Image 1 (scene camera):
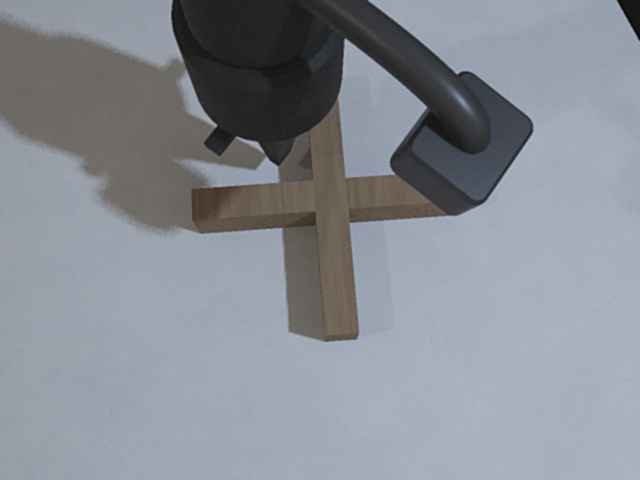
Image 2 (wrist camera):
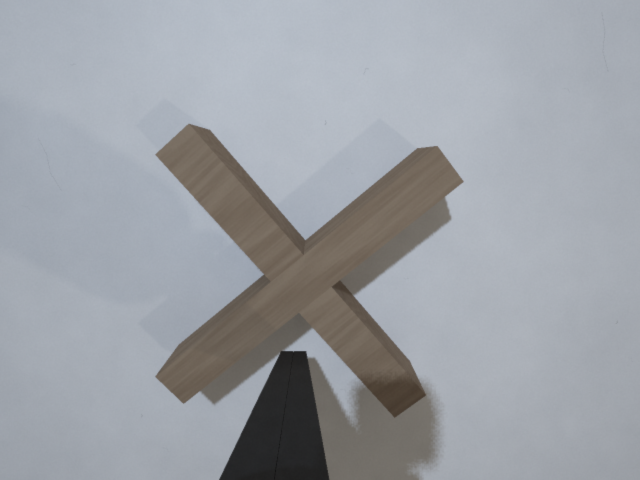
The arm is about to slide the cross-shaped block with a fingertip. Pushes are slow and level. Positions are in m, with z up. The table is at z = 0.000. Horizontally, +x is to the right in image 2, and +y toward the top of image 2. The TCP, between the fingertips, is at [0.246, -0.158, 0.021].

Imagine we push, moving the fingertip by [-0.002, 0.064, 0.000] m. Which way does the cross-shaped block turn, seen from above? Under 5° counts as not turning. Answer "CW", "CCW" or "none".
CW

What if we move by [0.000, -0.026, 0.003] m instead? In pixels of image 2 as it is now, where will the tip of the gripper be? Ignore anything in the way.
[294, 406]

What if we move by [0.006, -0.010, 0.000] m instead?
[306, 374]

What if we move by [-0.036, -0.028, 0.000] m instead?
[223, 407]
